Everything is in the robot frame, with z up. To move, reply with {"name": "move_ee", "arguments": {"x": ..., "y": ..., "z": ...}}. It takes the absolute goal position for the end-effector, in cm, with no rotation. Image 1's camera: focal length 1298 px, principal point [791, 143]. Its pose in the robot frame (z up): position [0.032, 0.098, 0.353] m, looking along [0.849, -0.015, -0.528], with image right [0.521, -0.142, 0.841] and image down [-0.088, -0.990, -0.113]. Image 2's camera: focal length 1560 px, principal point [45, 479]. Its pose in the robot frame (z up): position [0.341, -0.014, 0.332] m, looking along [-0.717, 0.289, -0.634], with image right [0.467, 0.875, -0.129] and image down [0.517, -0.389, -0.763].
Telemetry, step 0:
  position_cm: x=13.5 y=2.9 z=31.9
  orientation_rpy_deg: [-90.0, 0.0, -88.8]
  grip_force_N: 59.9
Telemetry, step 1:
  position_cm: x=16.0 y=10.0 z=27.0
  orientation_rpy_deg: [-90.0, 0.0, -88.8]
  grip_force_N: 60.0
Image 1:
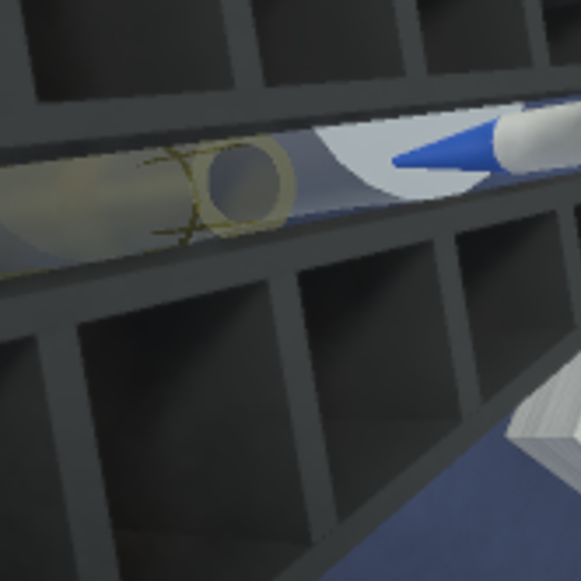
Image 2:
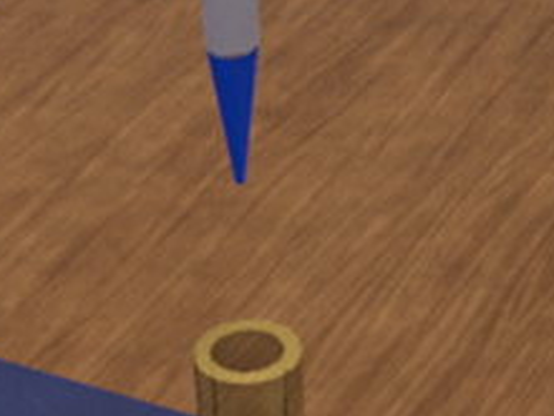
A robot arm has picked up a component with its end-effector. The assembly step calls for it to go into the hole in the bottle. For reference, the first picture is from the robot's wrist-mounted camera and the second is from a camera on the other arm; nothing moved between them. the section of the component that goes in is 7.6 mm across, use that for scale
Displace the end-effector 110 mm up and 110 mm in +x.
{"name": "move_ee", "arguments": {"x": 27.0, "y": 10.0, "z": 38.0}}
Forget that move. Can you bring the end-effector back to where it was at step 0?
{"name": "move_ee", "arguments": {"x": 13.5, "y": 2.9, "z": 31.9}}
